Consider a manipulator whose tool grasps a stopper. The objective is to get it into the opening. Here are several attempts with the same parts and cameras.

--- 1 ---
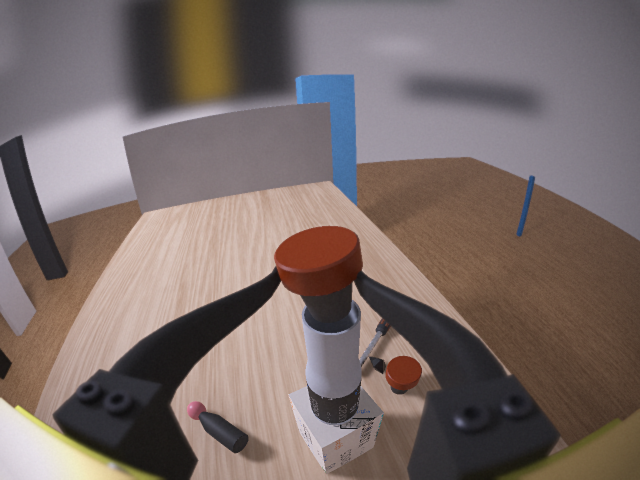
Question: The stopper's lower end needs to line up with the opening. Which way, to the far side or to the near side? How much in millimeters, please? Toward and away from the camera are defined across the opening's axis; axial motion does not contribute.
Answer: 0.0 mm

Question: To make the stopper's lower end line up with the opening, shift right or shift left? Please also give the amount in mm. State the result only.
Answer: 0.0 mm

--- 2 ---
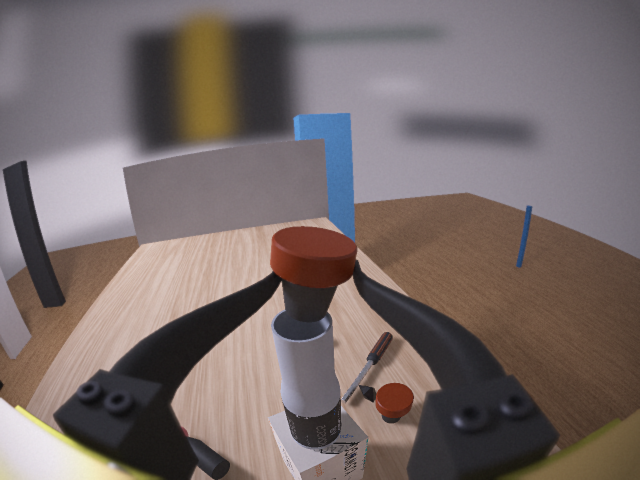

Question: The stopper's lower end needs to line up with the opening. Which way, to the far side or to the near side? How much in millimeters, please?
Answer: 3.9 mm to the near side

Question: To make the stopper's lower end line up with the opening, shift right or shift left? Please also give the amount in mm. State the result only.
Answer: 2.9 mm left

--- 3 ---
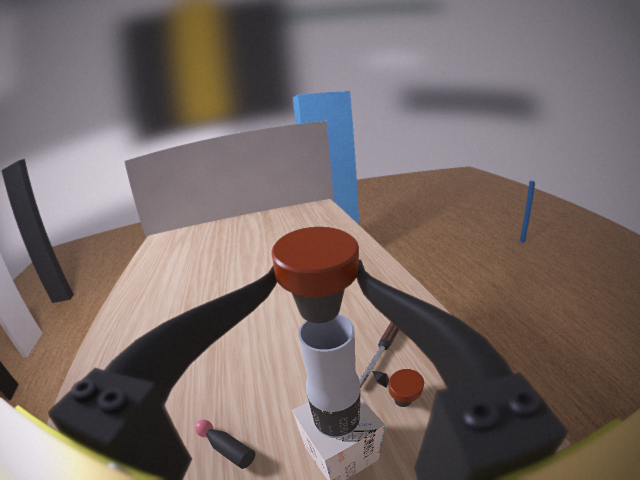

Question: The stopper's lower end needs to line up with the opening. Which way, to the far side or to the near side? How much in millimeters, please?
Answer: 0.4 mm to the near side

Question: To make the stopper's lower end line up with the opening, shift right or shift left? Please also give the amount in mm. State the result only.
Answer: 2.1 mm right

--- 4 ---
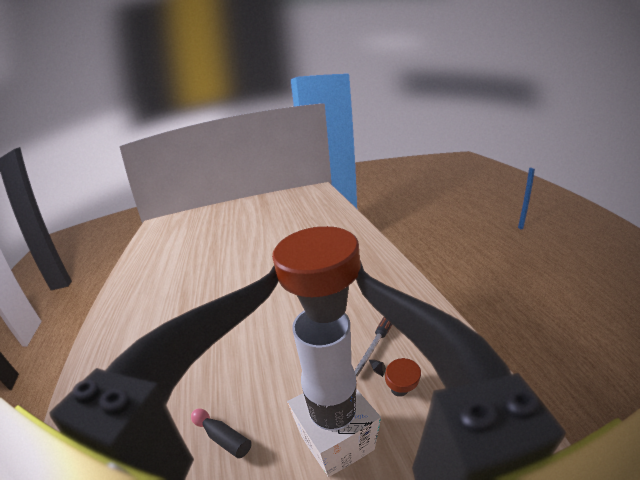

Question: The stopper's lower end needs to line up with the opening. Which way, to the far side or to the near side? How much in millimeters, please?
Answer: 2.5 mm to the near side

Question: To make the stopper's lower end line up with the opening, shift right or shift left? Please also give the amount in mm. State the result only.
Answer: 3.7 mm left

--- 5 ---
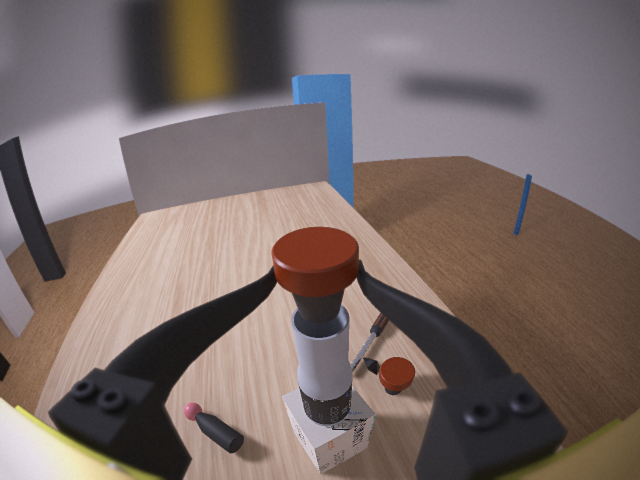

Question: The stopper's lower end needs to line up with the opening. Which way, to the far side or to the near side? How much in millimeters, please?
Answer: 0.0 mm

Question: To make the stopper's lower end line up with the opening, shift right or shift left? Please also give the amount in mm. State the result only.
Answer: 0.0 mm

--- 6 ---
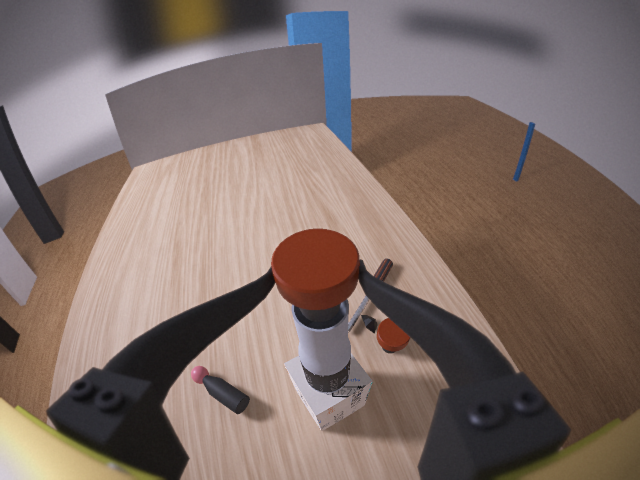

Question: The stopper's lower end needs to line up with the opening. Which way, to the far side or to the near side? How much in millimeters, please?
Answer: 0.1 mm to the far side

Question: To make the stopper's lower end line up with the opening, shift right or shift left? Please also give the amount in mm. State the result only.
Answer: 0.0 mm

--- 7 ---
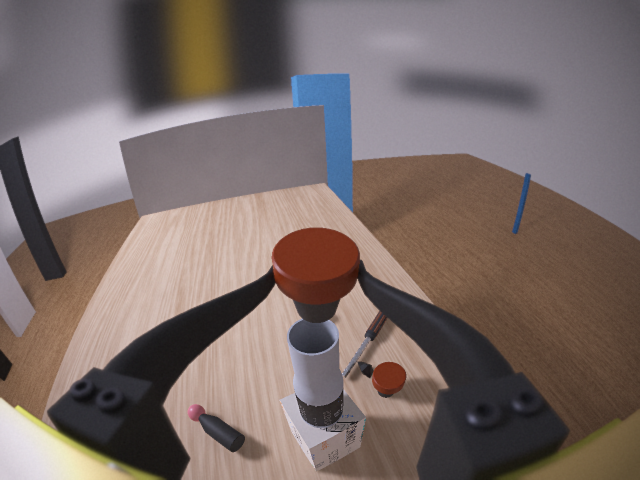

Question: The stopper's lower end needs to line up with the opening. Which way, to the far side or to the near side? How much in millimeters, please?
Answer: 2.9 mm to the far side

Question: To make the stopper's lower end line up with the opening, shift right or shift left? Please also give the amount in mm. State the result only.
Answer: 3.8 mm left

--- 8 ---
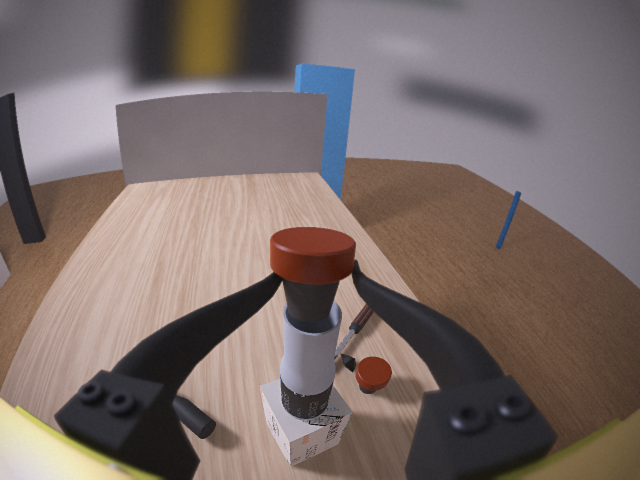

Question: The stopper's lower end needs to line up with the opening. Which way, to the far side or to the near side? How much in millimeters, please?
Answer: 3.6 mm to the far side

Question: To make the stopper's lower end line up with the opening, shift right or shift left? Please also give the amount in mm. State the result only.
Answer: 2.1 mm right
